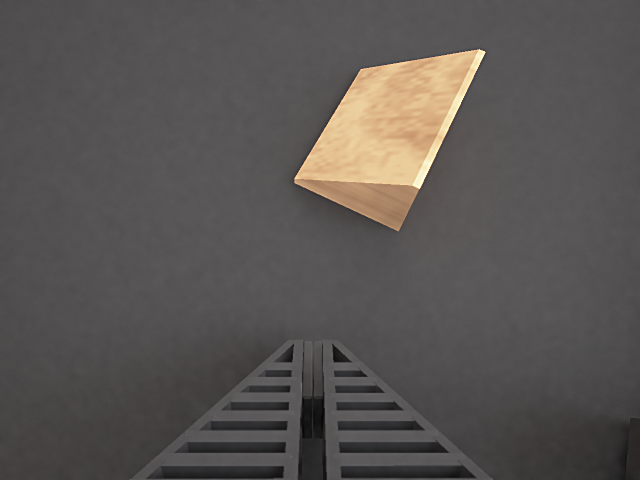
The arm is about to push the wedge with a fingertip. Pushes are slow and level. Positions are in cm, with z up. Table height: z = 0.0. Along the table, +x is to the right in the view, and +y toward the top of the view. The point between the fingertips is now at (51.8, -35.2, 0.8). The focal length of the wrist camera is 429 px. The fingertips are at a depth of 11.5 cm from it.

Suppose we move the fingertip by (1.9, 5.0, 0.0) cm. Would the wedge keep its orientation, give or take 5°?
Yes

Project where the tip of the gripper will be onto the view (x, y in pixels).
(376, 192)

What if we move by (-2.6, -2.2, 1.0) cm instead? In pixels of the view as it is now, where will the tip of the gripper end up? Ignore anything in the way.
(197, 456)
